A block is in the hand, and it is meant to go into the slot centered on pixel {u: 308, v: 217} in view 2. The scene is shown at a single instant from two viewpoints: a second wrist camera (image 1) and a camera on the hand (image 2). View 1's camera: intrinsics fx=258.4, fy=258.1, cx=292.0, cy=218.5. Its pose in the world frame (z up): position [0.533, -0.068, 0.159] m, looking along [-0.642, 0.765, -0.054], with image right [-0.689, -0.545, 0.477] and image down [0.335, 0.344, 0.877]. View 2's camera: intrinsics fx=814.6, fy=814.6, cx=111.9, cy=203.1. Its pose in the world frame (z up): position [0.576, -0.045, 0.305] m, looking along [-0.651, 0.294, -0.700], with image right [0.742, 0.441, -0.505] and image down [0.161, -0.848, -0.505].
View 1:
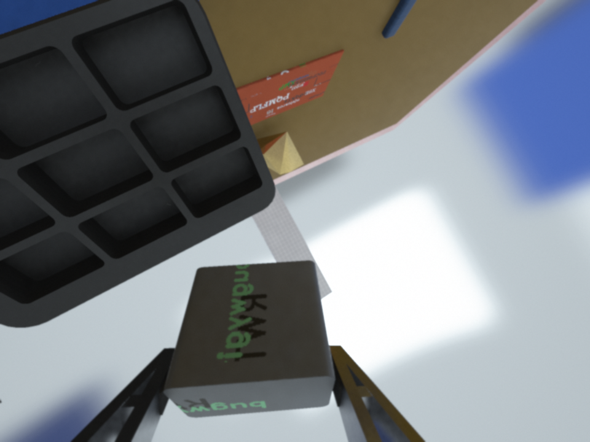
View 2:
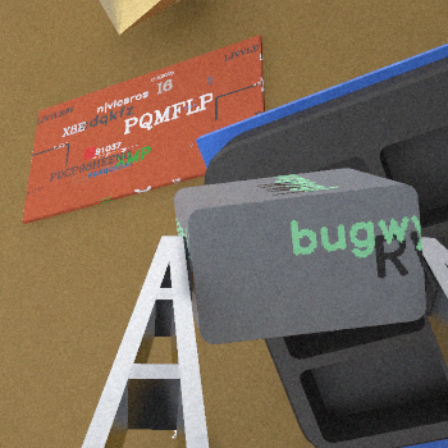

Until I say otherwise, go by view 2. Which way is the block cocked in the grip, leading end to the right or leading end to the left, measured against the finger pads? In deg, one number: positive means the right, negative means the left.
0
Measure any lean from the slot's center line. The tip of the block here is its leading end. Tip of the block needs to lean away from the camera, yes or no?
No
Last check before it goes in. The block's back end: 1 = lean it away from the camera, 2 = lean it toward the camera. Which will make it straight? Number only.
1
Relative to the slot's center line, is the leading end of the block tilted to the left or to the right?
left
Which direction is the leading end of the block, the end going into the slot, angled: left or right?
left
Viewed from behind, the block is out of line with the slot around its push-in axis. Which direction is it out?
Clockwise
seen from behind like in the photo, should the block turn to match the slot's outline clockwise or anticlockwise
anticlockwise
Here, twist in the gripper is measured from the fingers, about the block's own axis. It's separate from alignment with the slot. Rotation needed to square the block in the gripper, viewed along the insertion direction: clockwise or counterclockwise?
Clockwise
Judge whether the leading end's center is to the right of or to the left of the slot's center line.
left
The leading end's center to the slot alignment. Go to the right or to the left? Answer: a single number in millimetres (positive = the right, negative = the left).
6.4
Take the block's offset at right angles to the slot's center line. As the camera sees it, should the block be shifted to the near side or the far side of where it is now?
the far side
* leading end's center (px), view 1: (259, 285)
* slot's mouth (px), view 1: (220, 183)
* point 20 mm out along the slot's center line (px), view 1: (228, 202)
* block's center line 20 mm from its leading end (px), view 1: (257, 344)
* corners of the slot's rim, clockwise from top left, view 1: (168, 181), (246, 144), (264, 185), (196, 220)
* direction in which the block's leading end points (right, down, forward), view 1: [-0.07, -0.64, 0.76]
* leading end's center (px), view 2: (270, 233)
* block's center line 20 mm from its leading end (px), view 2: (291, 251)
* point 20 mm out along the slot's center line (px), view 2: (299, 239)
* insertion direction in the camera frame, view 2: [0.33, -0.26, 0.91]
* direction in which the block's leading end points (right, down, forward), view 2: [0.01, -0.12, 0.99]
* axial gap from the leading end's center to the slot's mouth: 58.0 mm
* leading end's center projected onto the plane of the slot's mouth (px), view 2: (303, 171)
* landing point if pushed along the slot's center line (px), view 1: (225, 206)
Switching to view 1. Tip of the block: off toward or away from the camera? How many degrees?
Toward, 3°
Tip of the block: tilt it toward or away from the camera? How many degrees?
Away, 3°
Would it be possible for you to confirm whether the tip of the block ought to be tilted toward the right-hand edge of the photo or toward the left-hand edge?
It ought to be tilted toward the left-hand edge.
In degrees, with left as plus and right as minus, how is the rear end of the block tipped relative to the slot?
+21°
